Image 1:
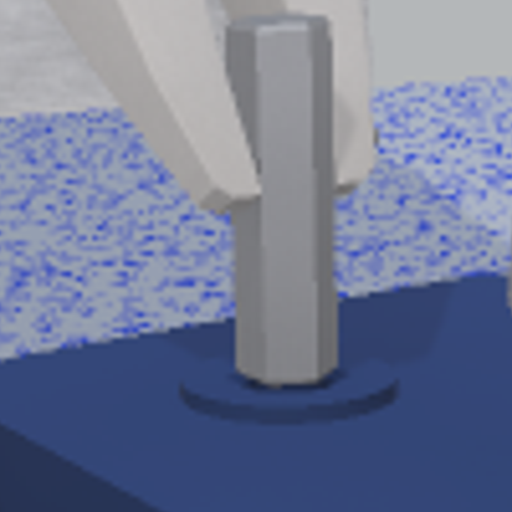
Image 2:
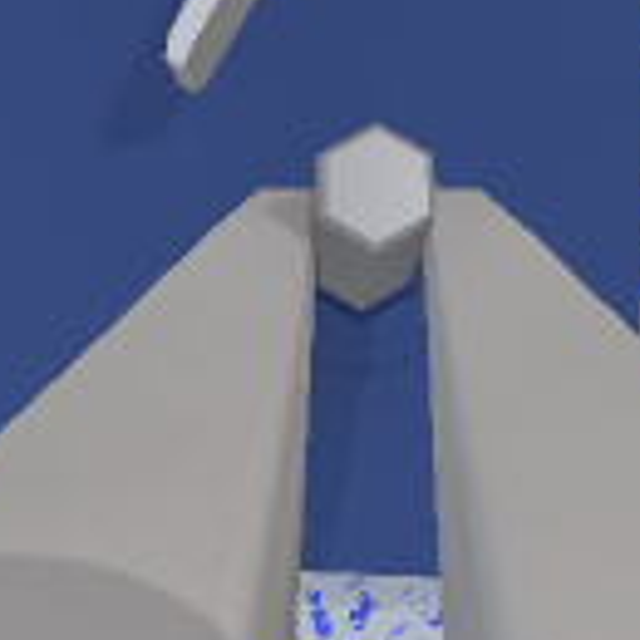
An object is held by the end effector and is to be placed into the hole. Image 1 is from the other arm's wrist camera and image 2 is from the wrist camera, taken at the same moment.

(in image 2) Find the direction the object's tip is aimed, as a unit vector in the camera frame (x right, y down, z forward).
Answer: [-0.04, 0.19, 0.98]

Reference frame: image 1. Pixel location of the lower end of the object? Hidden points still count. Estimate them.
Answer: (287, 373)

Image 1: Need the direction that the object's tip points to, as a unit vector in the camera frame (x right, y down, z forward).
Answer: [0.06, 0.97, 0.24]

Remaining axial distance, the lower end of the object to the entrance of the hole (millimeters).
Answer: 0 mm

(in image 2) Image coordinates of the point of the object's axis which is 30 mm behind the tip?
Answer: (375, 192)

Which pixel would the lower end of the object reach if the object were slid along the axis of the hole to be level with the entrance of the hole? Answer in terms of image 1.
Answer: (287, 376)

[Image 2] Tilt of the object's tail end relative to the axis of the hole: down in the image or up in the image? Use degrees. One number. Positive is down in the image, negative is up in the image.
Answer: -2

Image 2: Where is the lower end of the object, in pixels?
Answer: (361, 259)

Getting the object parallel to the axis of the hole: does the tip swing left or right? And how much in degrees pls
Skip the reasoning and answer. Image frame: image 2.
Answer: right, 1 degree

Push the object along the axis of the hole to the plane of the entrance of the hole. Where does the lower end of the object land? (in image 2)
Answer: (361, 259)

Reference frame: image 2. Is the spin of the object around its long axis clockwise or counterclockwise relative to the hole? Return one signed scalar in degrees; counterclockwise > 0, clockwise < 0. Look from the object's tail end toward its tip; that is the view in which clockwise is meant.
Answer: 3

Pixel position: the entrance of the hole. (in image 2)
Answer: (361, 259)

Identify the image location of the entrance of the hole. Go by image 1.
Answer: (287, 376)

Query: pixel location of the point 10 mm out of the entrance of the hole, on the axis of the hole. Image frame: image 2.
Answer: (362, 245)

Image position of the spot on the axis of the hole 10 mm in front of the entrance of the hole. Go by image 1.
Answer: (284, 268)

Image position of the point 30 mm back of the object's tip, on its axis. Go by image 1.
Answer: (278, 43)

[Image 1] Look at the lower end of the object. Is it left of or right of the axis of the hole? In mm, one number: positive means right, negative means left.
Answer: 0
